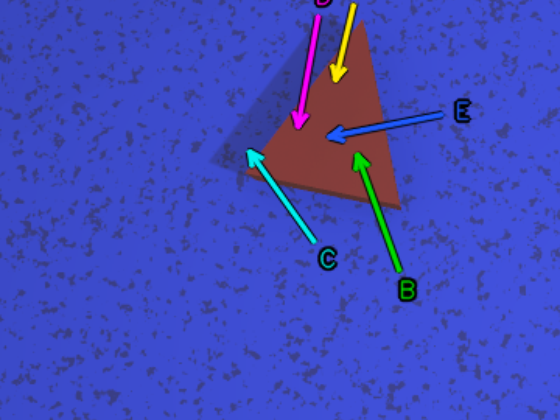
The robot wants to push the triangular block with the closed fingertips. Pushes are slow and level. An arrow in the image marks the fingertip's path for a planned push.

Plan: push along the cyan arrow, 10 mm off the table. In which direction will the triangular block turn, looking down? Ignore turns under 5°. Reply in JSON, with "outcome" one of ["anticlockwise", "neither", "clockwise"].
{"outcome": "clockwise"}
